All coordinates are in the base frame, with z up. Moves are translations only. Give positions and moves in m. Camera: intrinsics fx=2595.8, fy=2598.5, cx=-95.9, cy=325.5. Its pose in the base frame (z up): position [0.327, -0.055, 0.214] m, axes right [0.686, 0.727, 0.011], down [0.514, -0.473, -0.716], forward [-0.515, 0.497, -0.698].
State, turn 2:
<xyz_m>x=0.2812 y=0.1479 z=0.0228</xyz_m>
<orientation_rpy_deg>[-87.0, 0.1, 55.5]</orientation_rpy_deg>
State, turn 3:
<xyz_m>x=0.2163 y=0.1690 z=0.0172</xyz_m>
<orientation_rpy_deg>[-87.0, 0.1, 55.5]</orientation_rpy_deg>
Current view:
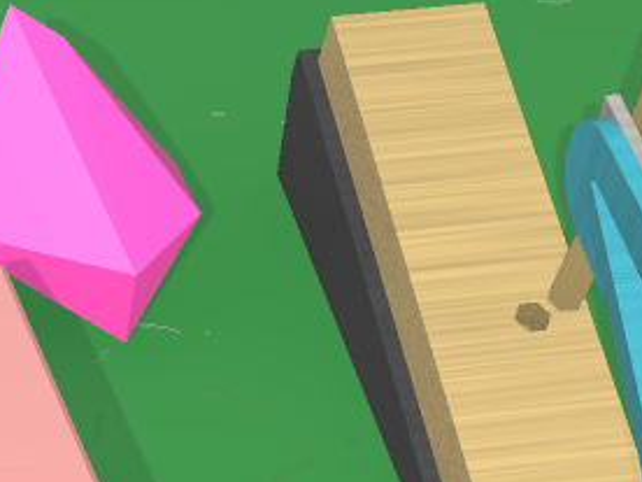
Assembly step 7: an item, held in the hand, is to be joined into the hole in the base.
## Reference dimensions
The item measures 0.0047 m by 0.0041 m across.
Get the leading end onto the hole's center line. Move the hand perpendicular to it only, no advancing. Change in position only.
x=-0.0028 y=0.0002 z=0.0006
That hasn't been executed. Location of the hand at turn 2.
x=0.2812 y=0.1479 z=0.0228
